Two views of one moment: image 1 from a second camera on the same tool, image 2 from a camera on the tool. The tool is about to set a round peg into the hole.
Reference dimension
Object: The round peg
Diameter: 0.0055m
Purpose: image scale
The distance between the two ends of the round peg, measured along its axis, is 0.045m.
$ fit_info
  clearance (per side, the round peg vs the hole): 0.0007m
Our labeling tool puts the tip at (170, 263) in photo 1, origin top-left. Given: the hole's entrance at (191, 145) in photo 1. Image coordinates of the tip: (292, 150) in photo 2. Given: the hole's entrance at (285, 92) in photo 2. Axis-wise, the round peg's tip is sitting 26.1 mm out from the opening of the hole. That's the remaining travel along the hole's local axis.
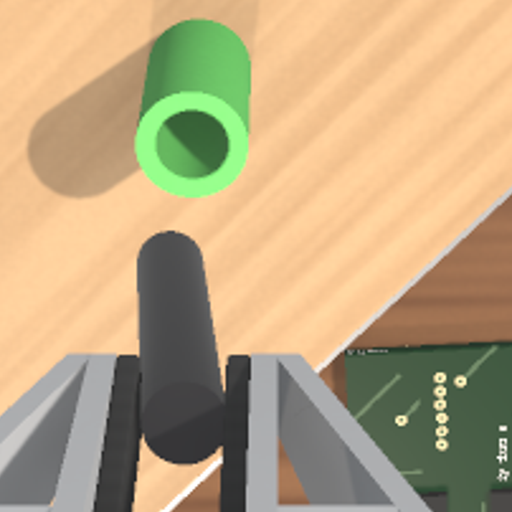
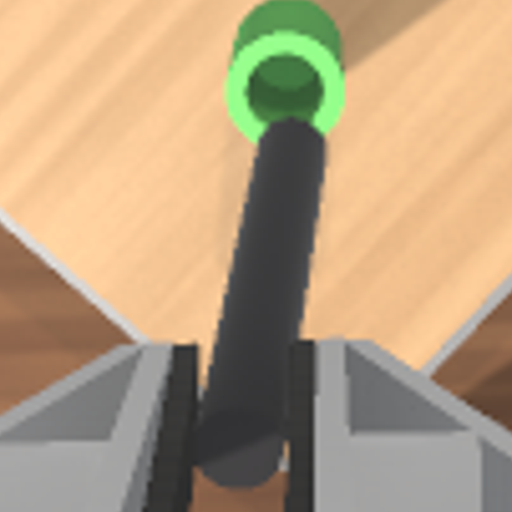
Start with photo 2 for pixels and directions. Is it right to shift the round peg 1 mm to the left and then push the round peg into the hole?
No. Swing the round peg's tail end 3.6 degrees to the right and 11.1 degrees toward the top of the picture, pivoting on its tip. Then make that move, and slide it straight in.
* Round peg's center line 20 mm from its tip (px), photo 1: (175, 324)
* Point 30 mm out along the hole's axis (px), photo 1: (179, 278)
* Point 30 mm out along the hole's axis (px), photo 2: (280, 166)
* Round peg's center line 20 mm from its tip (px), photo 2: (271, 264)
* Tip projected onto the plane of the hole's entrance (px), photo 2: (295, 87)
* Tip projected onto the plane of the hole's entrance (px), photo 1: (182, 149)
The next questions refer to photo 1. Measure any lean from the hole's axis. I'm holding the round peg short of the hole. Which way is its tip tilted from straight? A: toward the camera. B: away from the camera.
B
